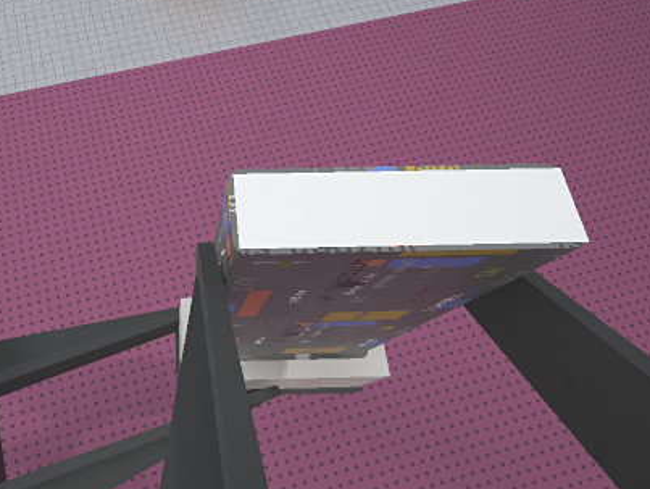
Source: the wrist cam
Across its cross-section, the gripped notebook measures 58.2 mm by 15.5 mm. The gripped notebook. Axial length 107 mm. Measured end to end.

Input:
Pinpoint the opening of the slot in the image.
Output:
(282, 336)

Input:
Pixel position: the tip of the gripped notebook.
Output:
(281, 330)

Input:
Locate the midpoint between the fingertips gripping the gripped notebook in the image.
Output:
(332, 259)

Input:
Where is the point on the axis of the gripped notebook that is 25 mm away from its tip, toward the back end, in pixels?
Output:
(297, 314)

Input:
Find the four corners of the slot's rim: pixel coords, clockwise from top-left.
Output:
(198, 314), (360, 311), (369, 358), (200, 362)

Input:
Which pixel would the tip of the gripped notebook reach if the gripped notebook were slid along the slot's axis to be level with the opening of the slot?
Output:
(277, 335)

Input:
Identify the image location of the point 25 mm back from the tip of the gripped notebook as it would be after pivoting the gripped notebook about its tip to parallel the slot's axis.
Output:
(297, 314)

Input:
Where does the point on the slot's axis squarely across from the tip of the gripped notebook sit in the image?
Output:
(287, 331)

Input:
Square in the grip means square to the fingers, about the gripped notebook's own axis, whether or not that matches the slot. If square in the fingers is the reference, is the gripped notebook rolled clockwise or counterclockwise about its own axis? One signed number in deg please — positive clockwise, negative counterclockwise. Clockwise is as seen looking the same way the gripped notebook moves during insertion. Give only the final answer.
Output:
0

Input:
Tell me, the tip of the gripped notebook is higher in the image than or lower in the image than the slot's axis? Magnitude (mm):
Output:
0.3 mm higher
